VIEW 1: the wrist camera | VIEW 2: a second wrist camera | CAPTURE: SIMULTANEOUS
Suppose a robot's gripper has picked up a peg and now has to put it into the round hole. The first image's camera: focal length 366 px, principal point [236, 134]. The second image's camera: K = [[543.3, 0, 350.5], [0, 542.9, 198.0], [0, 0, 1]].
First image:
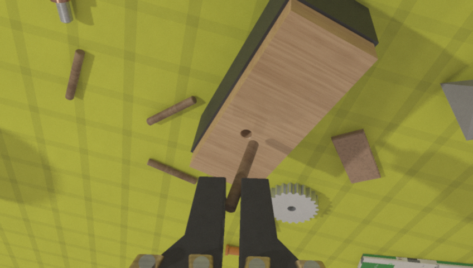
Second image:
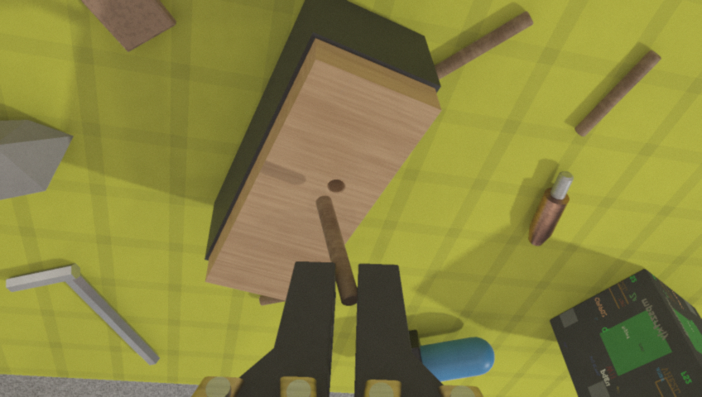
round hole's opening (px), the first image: [246, 134]
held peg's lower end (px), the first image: [253, 143]
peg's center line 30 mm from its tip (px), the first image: [232, 200]
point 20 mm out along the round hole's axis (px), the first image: [240, 169]
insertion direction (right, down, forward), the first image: [0.13, -0.69, 0.71]
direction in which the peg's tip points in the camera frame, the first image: [0.29, -0.66, 0.69]
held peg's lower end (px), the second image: [323, 200]
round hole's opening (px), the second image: [335, 186]
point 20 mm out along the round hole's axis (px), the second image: [339, 239]
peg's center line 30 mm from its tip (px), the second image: [347, 287]
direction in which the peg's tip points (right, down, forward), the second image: [-0.22, -0.68, 0.70]
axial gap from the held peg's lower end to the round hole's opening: 5.3 mm
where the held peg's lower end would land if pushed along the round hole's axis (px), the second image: [322, 187]
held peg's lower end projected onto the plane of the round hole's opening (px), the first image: [254, 134]

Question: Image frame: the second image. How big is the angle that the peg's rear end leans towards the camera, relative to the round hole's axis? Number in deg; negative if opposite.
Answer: 0

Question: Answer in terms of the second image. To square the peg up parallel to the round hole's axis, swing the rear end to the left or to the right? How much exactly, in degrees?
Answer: left, 9°
